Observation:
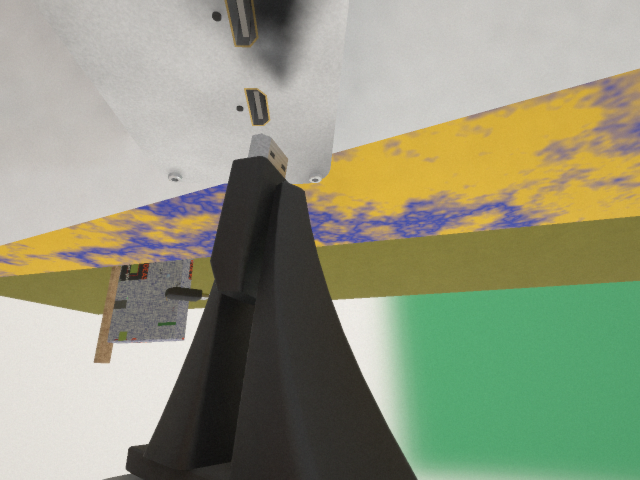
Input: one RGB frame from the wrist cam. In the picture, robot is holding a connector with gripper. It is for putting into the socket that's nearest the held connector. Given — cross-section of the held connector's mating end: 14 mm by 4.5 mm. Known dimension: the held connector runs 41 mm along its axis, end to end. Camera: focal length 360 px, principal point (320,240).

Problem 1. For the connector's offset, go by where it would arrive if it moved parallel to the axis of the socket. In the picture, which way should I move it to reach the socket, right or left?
left

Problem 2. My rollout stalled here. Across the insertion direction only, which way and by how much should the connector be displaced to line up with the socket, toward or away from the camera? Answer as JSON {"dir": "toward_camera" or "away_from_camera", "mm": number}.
{"dir": "away_from_camera", "mm": 1.0}

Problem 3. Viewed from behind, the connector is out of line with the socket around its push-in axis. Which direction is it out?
Counterclockwise

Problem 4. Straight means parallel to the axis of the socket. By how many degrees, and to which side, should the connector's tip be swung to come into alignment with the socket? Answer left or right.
7 degrees, left
